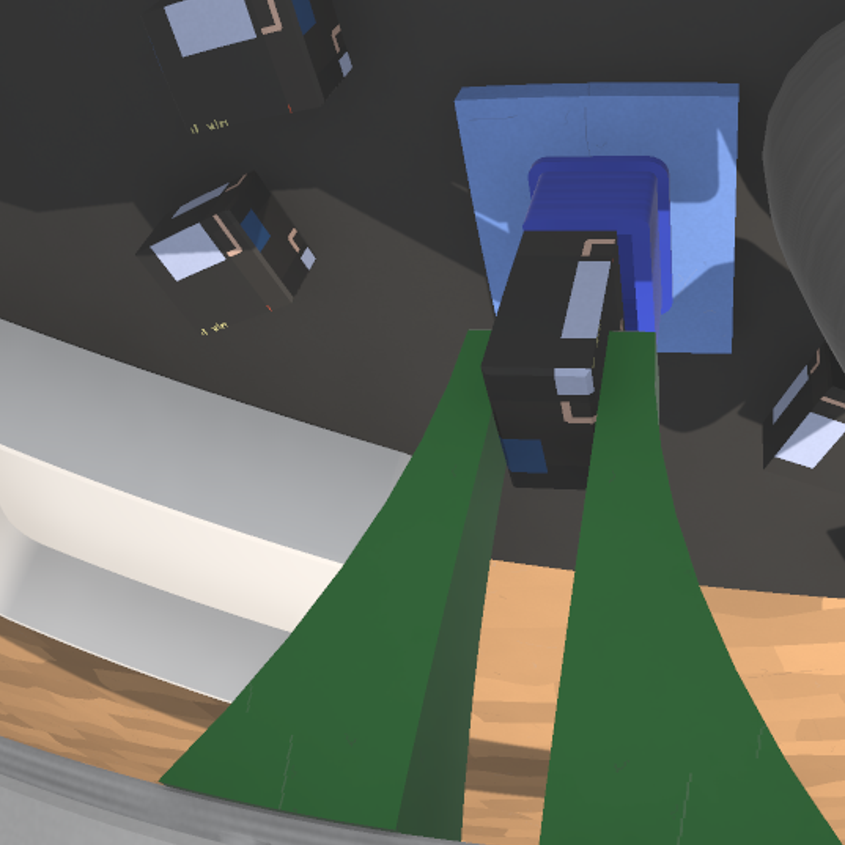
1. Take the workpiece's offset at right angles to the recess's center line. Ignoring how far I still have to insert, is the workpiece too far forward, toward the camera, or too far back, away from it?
It's too far forward.
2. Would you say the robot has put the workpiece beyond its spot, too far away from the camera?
No
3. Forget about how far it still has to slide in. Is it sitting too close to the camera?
Yes
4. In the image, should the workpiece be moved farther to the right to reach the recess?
Yes
